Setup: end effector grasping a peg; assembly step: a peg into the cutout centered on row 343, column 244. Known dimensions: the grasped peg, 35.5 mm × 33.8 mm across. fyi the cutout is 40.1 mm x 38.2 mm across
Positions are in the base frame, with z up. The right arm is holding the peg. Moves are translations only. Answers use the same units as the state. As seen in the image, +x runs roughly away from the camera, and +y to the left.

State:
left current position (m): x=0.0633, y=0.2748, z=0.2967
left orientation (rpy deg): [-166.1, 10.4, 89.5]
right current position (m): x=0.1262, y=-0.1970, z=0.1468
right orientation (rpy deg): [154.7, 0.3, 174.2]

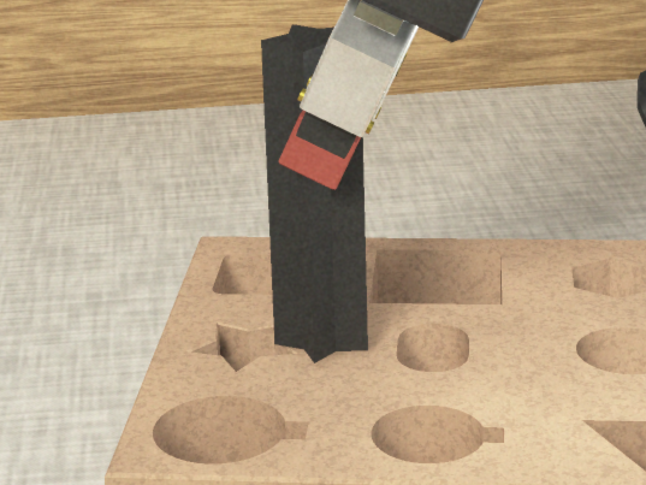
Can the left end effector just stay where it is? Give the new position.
x=0.0633, y=0.2748, z=0.2967
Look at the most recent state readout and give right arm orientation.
[154.7, 0.3, 174.2]
